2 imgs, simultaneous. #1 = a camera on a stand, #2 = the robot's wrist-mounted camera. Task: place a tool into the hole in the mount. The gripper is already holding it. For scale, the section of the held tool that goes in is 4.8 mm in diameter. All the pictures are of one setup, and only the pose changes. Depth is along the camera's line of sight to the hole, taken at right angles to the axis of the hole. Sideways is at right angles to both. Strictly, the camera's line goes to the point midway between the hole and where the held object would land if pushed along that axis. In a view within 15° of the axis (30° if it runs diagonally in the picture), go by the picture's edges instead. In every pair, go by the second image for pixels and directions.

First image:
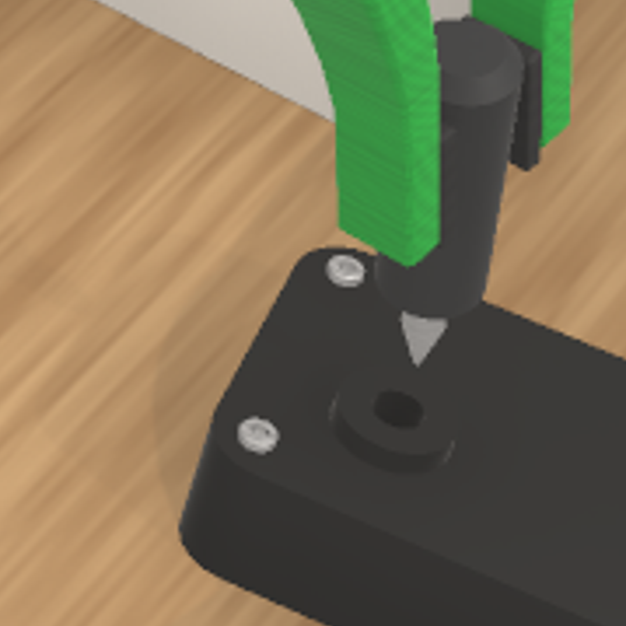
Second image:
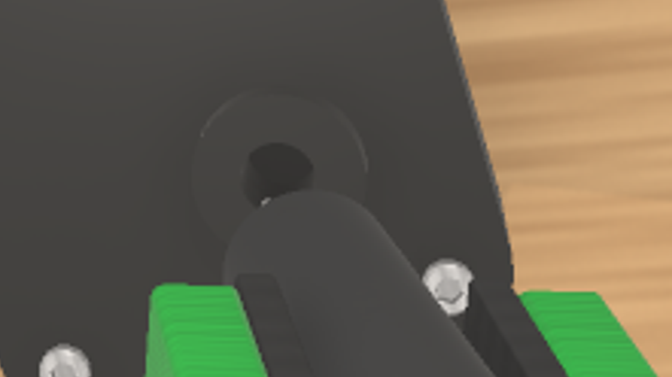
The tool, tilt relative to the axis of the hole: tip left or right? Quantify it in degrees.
14 degrees left
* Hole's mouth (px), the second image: [277, 179]

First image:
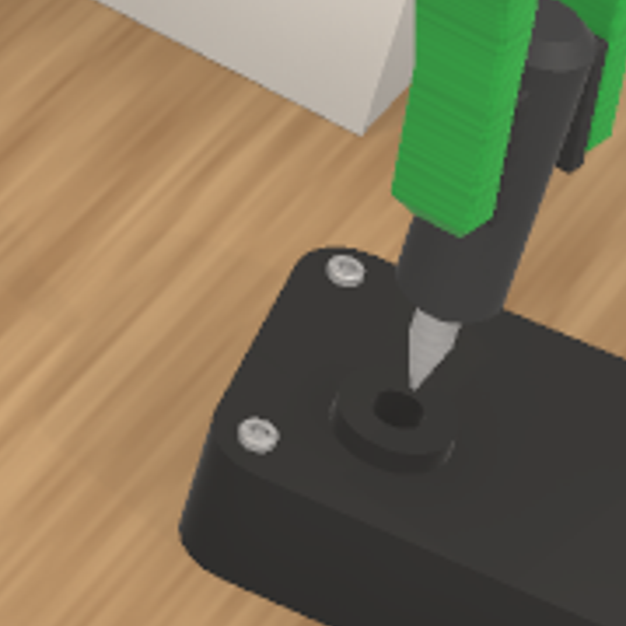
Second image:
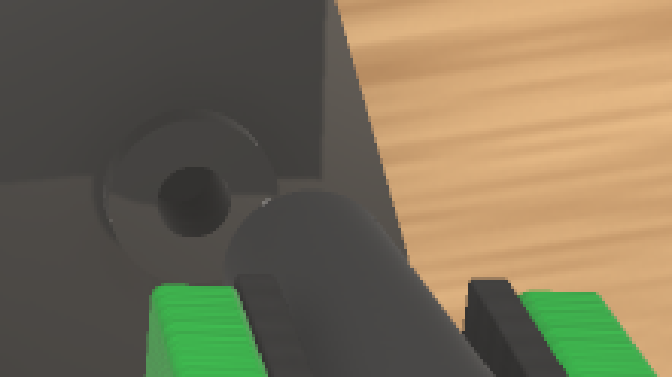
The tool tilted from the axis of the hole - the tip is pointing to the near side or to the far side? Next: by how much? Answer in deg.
0 degrees
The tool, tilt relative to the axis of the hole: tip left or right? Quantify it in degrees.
0 degrees
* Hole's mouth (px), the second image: [193, 202]

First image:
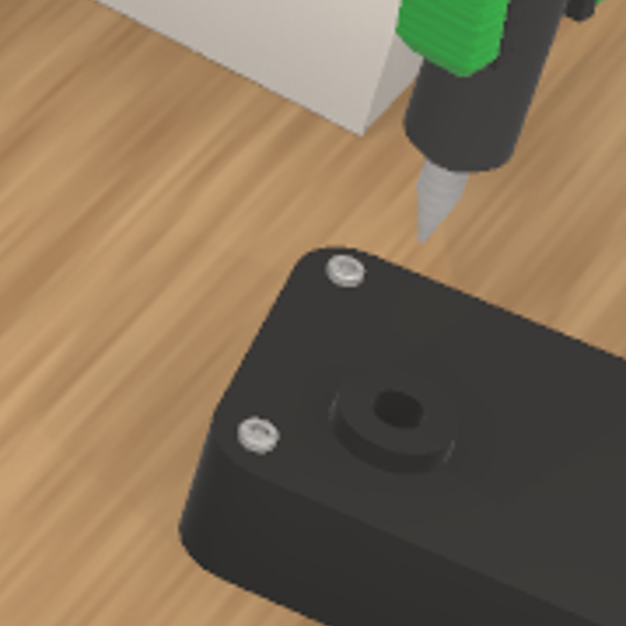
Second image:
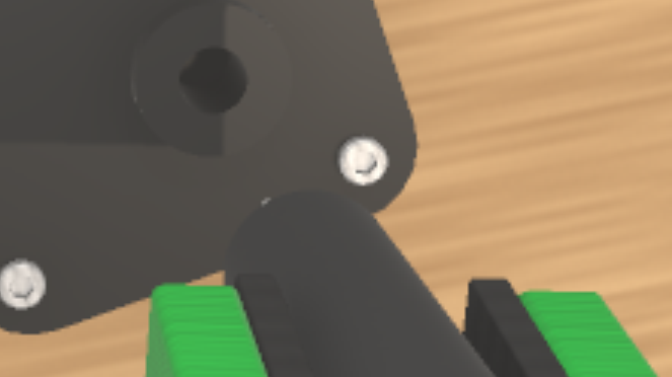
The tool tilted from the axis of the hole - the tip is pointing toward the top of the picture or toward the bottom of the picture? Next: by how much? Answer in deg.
0 degrees
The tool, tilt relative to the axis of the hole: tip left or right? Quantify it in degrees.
0 degrees
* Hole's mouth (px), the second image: [213, 80]

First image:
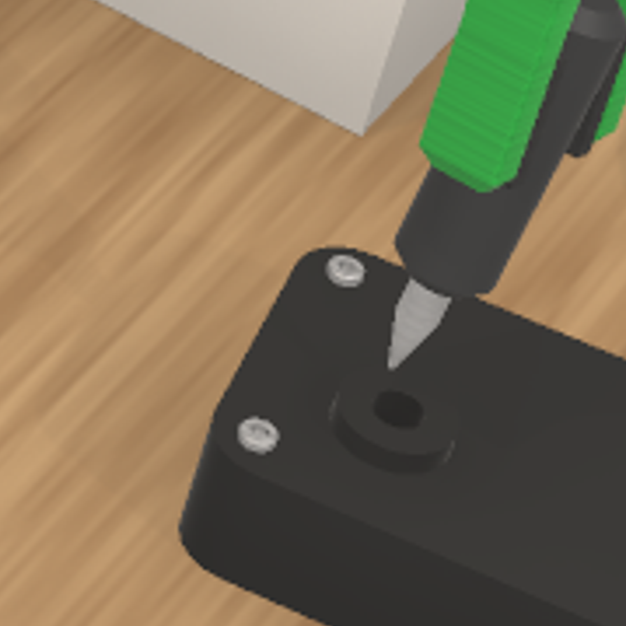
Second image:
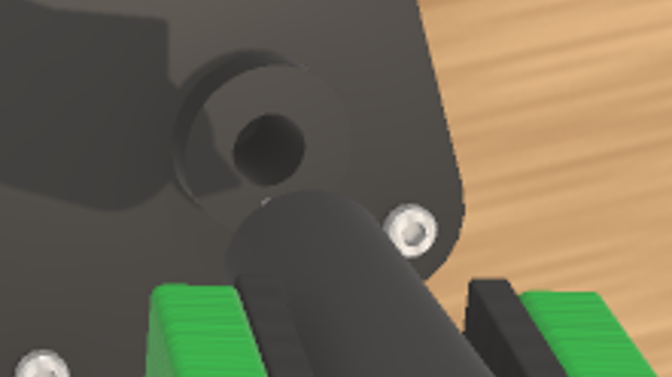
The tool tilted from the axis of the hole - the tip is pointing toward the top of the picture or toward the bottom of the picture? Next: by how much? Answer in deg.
3 degrees down
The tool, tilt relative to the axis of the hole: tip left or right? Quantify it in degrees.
11 degrees right
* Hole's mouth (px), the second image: [269, 150]

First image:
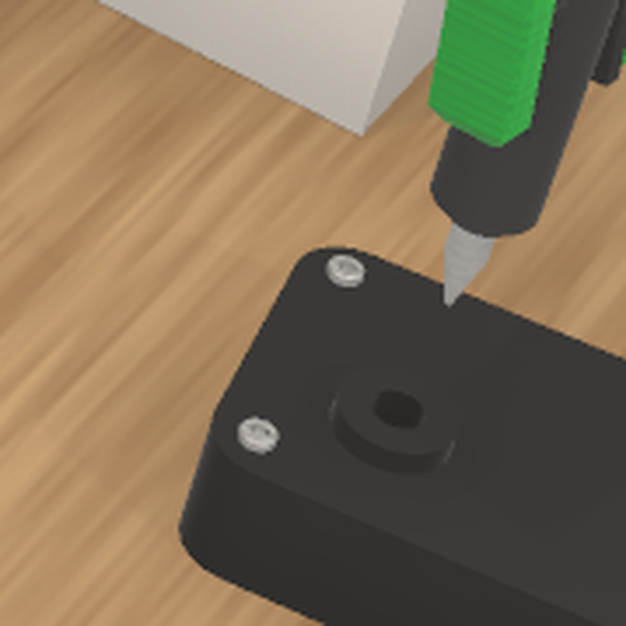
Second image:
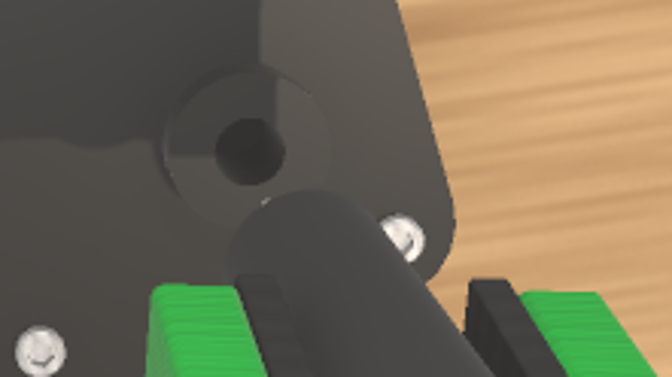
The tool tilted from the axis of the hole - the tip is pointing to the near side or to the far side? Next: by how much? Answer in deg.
0 degrees
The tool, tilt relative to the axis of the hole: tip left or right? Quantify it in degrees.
0 degrees
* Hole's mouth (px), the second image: [250, 152]

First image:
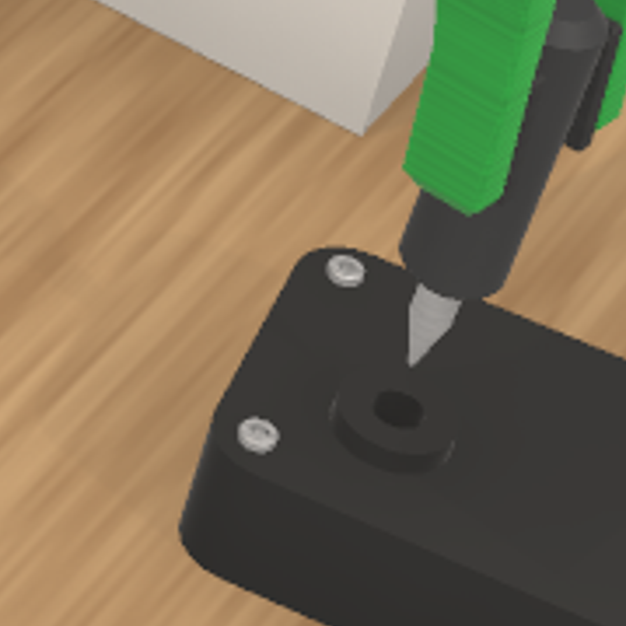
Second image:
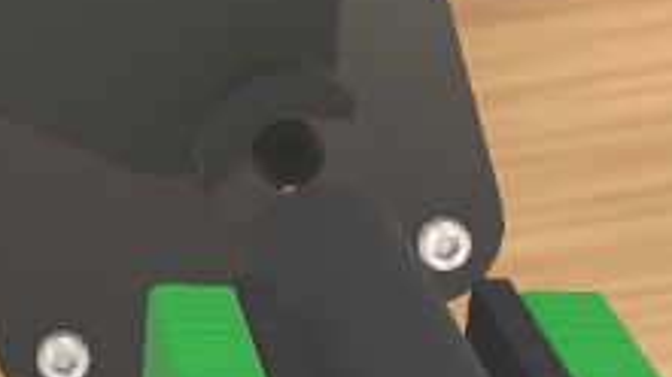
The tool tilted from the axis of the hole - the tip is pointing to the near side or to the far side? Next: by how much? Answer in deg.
2 degrees to the far side
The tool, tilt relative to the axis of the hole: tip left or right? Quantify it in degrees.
1 degree right
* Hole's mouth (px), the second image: [288, 154]
